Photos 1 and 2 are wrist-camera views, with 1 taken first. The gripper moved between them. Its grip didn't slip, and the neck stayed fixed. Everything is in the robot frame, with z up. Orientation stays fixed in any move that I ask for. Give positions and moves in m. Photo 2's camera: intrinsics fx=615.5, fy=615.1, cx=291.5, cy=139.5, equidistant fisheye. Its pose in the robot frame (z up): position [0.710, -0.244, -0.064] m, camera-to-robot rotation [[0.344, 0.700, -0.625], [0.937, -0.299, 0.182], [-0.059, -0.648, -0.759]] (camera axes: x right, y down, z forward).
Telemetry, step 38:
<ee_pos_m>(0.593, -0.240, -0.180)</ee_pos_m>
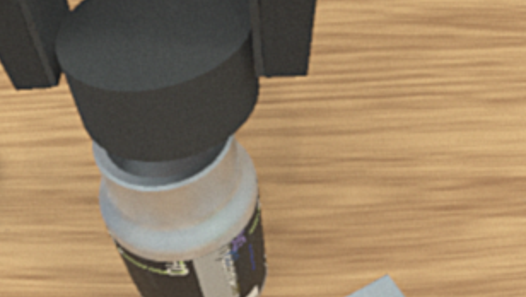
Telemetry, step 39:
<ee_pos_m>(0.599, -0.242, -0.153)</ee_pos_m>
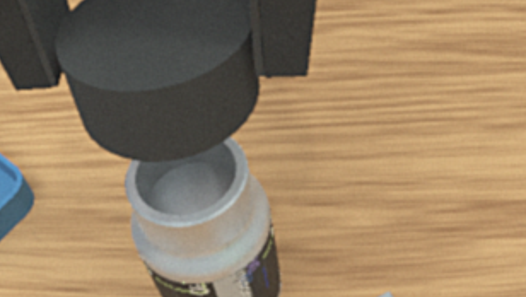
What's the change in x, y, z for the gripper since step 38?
(0.006, -0.002, 0.027)
